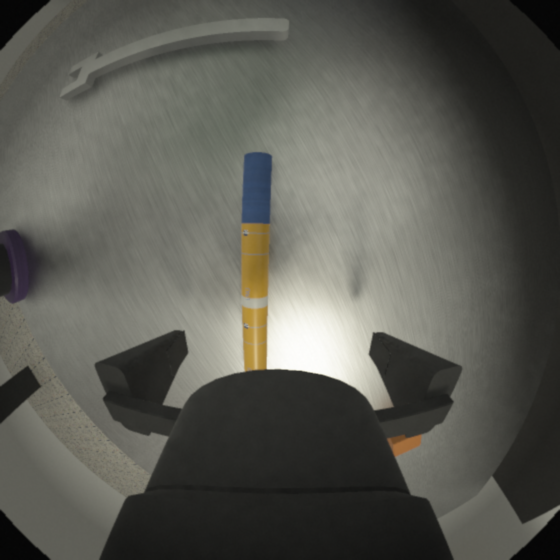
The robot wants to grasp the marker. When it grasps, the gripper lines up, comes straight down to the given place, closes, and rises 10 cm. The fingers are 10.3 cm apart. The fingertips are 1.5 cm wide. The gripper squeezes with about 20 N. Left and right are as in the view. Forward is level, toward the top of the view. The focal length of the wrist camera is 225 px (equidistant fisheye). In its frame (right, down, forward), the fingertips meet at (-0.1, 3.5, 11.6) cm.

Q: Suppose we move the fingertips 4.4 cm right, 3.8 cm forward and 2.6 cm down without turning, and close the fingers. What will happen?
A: A finger hits the marker on the way in.

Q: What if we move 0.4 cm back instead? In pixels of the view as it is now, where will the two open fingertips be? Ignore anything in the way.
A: (187, 347) and (369, 349)

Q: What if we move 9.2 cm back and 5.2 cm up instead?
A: (196, 497) and (360, 498)

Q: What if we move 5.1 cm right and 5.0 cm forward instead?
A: (277, 249) and (454, 257)

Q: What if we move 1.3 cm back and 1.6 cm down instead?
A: (198, 347) and (358, 349)

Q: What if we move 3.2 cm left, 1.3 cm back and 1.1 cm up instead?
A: (137, 364) and (316, 378)
